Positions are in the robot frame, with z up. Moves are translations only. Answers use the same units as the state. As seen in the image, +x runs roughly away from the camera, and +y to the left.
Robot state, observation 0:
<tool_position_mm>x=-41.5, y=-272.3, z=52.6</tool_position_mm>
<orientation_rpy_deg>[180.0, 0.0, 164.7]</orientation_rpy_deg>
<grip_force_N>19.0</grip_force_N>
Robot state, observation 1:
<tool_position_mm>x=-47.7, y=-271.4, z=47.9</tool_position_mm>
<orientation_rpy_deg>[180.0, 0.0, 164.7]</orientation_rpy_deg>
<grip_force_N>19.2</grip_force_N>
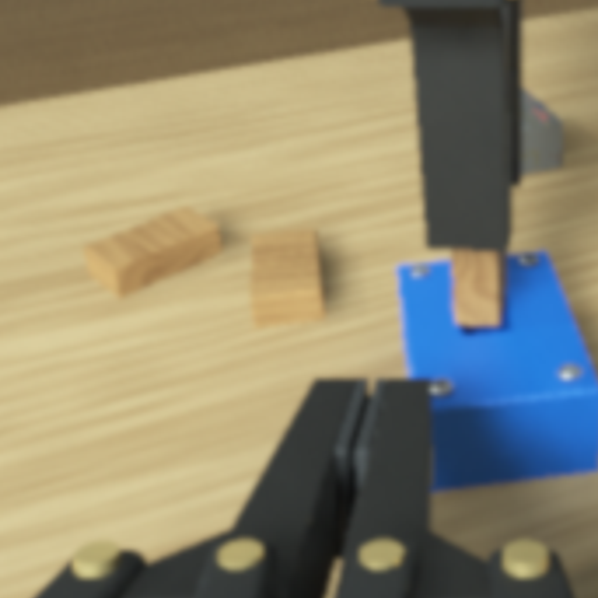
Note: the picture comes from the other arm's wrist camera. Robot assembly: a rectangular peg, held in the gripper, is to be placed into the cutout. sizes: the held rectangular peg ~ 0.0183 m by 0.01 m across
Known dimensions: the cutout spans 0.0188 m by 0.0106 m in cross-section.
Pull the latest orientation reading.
[180.0, 0.0, 164.7]

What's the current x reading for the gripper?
-47.7 mm

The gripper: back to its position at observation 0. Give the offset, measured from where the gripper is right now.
x=6.2, y=-0.9, z=4.7

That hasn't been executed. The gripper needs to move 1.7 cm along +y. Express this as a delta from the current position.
x=0.0, y=17.0, z=0.0
